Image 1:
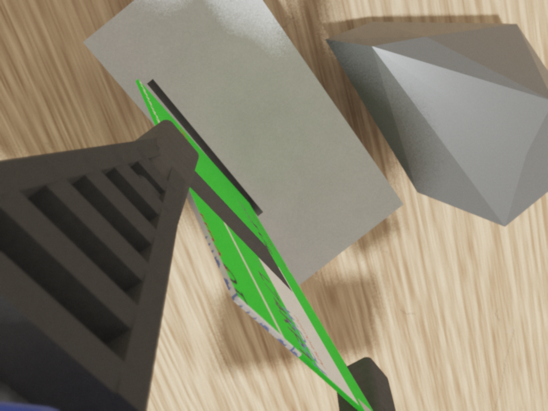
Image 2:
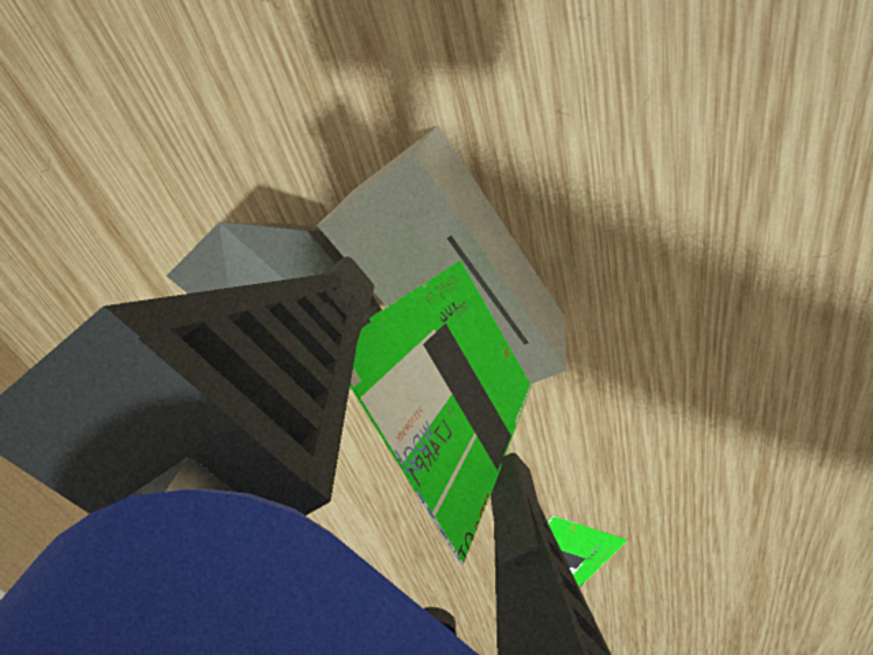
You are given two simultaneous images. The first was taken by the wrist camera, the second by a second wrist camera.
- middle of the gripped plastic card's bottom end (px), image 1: (198, 148)
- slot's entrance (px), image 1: (208, 151)
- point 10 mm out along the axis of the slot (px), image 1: (211, 159)
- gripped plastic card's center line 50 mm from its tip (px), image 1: (254, 250)
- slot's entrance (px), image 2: (490, 293)
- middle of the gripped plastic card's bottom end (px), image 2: (496, 324)
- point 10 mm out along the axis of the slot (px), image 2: (487, 307)
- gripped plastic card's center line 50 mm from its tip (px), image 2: (452, 383)
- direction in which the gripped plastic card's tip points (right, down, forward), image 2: [0.35, -0.32, 0.88]
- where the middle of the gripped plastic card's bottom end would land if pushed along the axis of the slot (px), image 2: (499, 304)
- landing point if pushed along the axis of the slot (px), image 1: (194, 138)
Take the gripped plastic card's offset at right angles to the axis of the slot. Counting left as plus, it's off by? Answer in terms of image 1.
4 mm
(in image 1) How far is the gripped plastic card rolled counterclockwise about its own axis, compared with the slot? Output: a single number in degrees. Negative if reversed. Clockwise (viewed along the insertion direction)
0
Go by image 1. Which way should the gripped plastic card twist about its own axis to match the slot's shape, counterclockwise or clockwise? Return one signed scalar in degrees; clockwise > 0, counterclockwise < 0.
0
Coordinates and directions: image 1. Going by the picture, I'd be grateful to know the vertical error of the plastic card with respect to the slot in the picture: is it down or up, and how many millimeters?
Up, 5 mm
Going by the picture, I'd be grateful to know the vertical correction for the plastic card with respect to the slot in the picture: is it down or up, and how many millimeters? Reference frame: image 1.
Down, 5 mm
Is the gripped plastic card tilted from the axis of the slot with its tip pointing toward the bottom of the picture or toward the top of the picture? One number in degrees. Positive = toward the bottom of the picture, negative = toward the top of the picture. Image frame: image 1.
-15
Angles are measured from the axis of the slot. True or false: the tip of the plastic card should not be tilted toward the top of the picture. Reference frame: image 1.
True
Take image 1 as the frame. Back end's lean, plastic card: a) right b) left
a
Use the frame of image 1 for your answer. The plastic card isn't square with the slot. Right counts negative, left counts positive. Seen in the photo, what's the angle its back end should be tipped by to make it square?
9°
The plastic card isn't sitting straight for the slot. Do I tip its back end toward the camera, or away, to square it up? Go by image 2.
Away
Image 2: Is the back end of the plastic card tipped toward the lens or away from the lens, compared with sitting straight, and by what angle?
Toward the lens, 14°
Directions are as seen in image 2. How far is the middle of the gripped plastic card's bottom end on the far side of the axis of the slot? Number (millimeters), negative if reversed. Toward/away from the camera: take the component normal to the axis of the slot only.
+4
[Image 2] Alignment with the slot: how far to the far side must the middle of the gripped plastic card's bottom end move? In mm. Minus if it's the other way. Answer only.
-4
